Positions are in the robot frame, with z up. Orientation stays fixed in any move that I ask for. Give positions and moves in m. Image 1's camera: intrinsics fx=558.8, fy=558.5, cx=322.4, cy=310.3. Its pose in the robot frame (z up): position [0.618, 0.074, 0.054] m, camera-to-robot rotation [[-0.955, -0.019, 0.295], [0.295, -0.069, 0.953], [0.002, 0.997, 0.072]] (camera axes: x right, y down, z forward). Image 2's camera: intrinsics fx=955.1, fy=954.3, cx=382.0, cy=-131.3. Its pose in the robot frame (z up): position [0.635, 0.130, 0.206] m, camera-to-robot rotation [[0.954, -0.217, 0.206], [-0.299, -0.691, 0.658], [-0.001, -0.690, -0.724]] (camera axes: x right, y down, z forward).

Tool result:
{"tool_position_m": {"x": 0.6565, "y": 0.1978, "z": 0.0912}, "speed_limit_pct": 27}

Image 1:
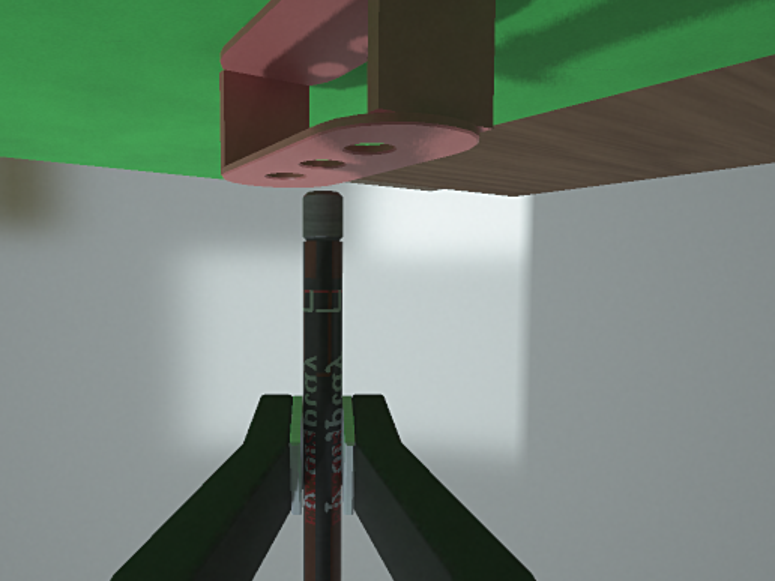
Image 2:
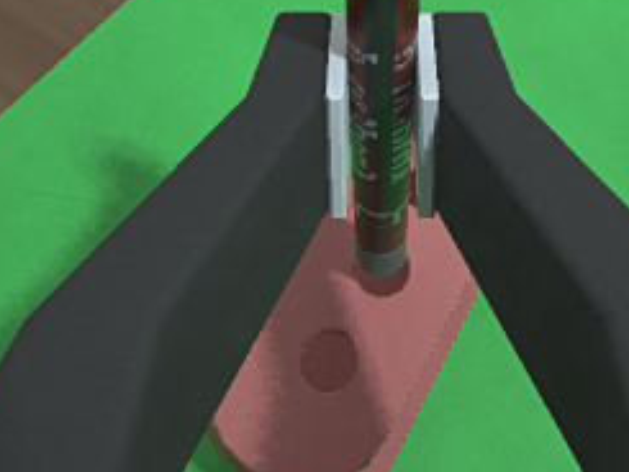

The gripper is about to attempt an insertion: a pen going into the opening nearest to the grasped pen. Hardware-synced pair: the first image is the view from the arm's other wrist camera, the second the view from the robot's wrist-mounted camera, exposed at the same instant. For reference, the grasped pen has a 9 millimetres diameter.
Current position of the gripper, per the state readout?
{"x": 0.6565, "y": 0.1978, "z": 0.0912}

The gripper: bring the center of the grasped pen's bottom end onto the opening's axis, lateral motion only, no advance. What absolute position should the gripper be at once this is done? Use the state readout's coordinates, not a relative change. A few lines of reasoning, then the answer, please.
Now at {"x": 0.6565, "y": 0.1978, "z": 0.0912}
Move by {"x": 0.0001, "y": -0.0002, "z": 0.0000}
x: 0.6565 + 0.0001 = 0.6566
y: 0.1978 - 0.0002 = 0.1976
z: 0.0912 + 0.0000 = 0.0912
Final answer: {"x": 0.6566, "y": 0.1976, "z": 0.0912}
